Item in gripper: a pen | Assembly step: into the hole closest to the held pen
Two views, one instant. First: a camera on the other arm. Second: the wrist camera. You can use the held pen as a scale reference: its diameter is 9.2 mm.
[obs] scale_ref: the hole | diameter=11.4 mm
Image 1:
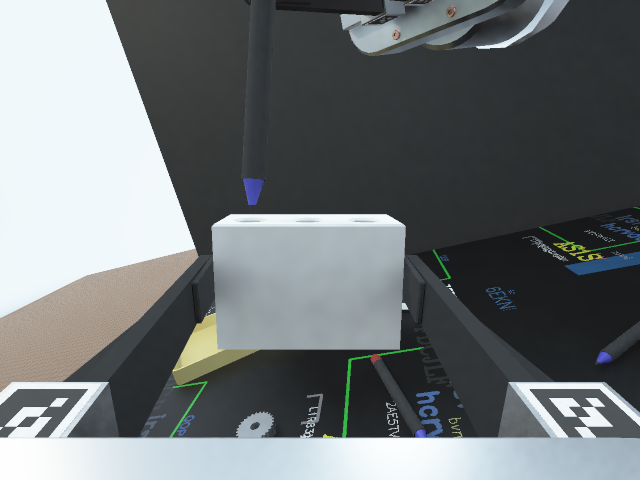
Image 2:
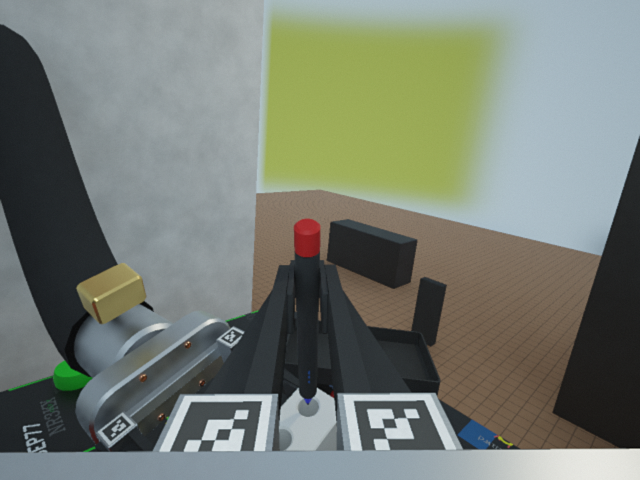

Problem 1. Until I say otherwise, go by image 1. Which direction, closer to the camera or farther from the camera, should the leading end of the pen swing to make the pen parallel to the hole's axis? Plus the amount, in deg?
Farther, 6.4°
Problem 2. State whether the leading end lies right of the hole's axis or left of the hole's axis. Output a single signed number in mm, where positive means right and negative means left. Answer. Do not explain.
0.6
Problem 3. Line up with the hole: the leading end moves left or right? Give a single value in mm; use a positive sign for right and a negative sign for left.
-0.6
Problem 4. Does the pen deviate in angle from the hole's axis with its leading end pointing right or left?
Left
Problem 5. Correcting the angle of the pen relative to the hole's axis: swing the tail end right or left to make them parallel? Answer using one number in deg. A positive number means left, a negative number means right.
4.7
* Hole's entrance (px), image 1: (250, 219)
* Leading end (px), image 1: (251, 213)
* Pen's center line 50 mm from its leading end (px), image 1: (259, 81)
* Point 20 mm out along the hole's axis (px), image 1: (248, 167)
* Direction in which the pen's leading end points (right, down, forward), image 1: [-0.06, 1.00, 0.06]
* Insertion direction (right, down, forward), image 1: [0.00, 0.98, 0.18]
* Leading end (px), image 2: (307, 404)
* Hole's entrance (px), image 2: (308, 405)
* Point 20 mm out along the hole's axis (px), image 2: (305, 380)
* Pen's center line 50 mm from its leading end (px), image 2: (307, 345)
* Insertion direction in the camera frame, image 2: [0.06, 0.87, 0.49]
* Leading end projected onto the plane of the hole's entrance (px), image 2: (308, 407)
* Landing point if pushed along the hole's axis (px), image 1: (251, 219)
